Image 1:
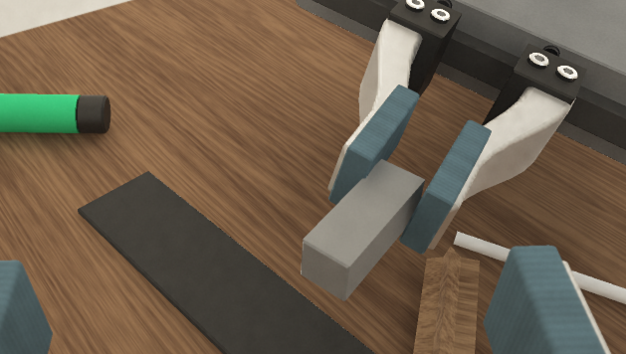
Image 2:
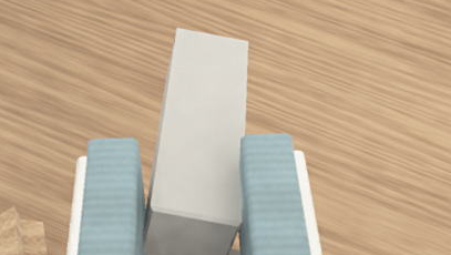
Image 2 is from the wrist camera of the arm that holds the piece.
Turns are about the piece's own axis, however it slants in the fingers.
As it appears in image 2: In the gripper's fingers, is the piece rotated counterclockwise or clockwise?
clockwise

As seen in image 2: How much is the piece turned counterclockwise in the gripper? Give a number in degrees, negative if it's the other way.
-11
